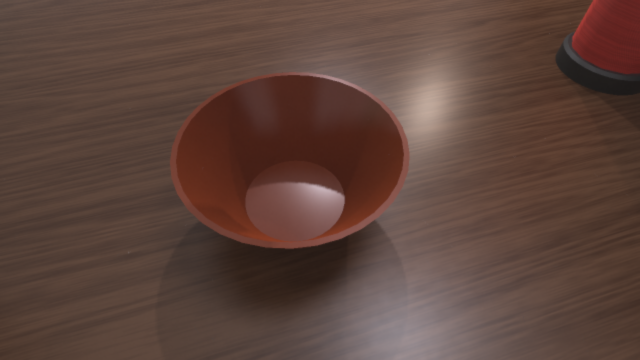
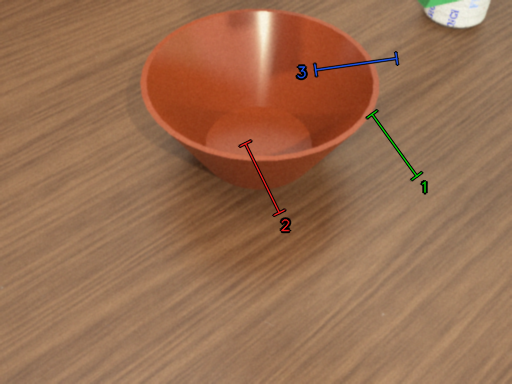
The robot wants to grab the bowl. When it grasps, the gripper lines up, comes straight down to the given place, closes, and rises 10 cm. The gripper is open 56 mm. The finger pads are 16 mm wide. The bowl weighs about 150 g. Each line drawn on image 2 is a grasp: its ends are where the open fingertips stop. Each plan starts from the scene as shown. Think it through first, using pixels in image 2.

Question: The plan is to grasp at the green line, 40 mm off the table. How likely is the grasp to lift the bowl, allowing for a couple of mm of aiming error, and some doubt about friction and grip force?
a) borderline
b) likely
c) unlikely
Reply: Open fingertips: [372, 114] and [416, 176]
Way in: a finger hits the bowl at [372, 82].
Answer: c

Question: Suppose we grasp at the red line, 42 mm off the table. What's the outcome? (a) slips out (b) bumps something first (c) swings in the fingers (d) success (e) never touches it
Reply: Open fingertips: [245, 143] and [279, 212]
Way in: clear.
The fingers overlap it by 20 mm from their tips.
Width at the pads: 20 mm
Once gripped, the pads press on it about 20° from head-on.
Weight: about 150 g
Center of mass: [259, 116], 66 mm horizontally from the middle of where it's gripped
That's more twist than the pads can resist.
Answer: c
